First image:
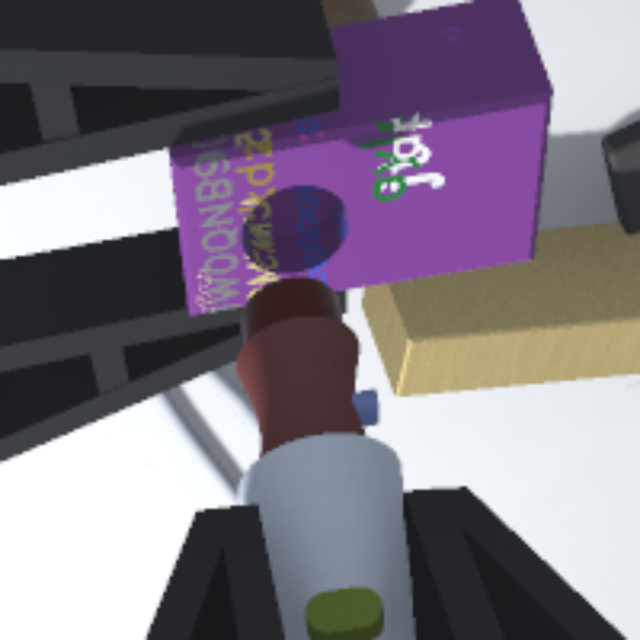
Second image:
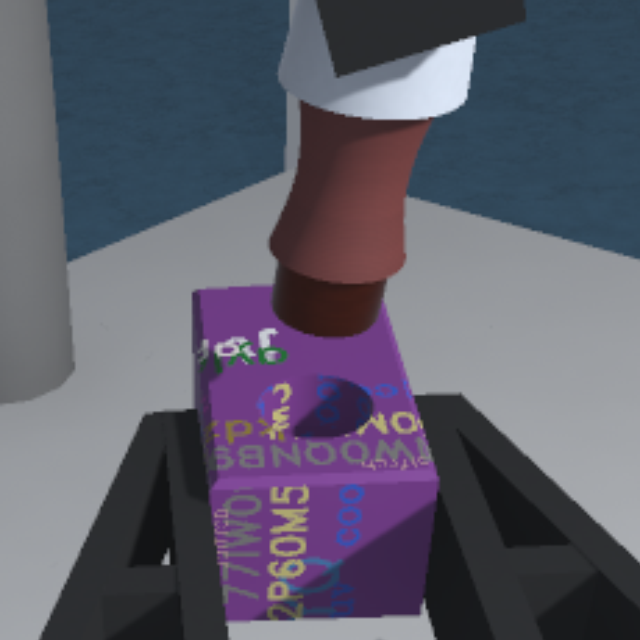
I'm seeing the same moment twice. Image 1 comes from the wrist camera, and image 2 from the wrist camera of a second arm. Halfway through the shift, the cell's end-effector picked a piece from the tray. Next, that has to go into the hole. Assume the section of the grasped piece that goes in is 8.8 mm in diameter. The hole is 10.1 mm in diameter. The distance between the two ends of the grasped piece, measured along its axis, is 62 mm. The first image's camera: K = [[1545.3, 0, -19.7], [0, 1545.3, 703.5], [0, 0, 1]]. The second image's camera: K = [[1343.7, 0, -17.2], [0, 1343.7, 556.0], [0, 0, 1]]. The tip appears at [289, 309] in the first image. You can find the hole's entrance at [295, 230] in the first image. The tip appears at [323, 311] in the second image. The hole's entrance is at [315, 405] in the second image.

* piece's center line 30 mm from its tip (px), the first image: [337, 591]
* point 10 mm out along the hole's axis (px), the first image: [309, 301]
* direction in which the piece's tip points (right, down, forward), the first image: [-0.04, -0.88, 0.47]
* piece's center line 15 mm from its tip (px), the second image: [359, 137]
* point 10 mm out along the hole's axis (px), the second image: [321, 307]
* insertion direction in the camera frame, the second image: [0.11, 0.76, 0.64]
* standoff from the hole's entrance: 11 mm
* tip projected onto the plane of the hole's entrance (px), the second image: [317, 417]
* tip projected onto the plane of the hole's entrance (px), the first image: [275, 233]
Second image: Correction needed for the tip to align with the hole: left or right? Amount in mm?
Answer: 0 mm
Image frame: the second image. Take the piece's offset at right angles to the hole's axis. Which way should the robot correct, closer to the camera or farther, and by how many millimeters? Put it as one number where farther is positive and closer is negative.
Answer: +2 mm
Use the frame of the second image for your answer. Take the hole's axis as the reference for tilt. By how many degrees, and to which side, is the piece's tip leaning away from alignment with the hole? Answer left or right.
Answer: 7 degrees, left
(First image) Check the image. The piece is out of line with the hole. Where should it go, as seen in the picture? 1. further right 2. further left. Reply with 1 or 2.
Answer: 1
